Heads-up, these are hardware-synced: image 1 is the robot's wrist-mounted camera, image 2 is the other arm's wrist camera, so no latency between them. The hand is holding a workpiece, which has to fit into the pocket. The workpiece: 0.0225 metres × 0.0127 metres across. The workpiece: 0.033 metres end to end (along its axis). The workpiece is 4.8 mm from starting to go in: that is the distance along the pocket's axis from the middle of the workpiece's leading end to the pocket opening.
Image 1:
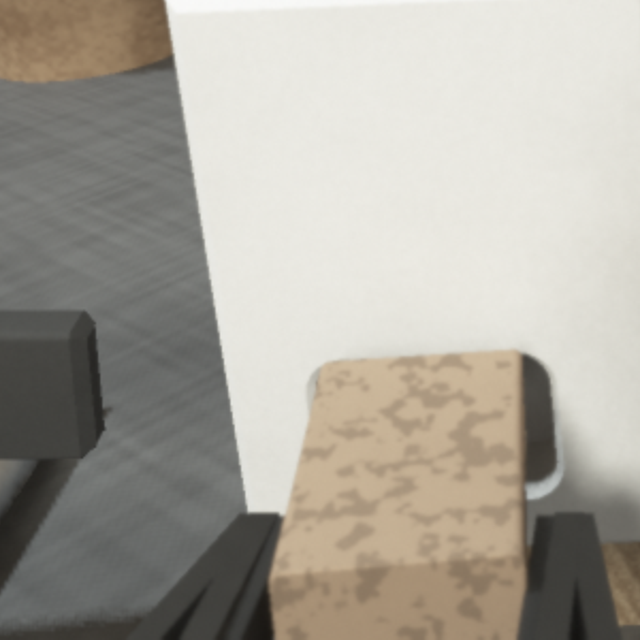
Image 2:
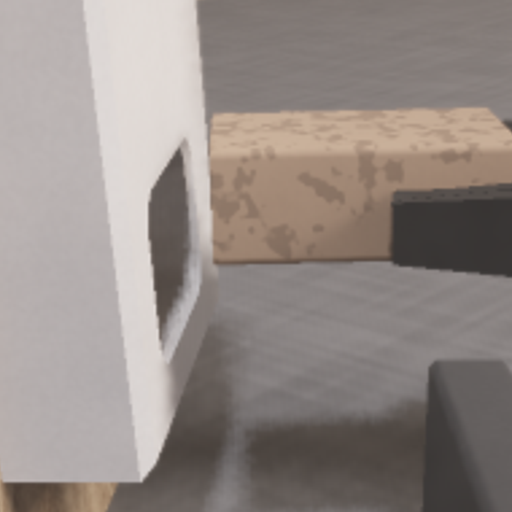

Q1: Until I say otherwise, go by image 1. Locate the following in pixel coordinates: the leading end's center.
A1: (425, 402)
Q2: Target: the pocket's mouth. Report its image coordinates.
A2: (436, 430)
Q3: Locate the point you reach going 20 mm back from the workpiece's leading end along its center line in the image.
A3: (412, 521)
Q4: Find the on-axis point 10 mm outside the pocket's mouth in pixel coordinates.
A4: (419, 483)
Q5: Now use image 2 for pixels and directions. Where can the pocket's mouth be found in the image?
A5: (177, 246)
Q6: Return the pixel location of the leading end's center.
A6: (212, 186)
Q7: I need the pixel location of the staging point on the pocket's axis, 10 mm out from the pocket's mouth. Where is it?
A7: (261, 244)
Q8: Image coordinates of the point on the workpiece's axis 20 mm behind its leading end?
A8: (386, 182)
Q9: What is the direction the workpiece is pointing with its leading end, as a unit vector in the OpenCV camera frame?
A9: [-1.00, 0.03, -0.02]
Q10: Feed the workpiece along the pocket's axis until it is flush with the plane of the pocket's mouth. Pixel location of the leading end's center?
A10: (172, 187)
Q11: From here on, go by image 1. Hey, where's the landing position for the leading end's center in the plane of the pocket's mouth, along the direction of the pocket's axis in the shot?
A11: (432, 379)
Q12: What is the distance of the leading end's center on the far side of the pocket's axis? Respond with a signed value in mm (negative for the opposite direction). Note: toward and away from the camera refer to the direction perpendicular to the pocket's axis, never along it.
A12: -6.6
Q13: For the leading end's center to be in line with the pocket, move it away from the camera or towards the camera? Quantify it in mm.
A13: 6.6 mm away
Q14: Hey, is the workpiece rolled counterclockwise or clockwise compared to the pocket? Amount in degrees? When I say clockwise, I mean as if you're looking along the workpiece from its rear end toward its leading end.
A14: 3° clockwise
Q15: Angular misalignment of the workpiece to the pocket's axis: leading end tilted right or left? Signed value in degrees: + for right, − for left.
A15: -7
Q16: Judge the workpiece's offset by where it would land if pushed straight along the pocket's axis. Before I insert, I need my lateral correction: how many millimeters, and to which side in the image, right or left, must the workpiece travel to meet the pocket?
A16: 2.2 mm, right
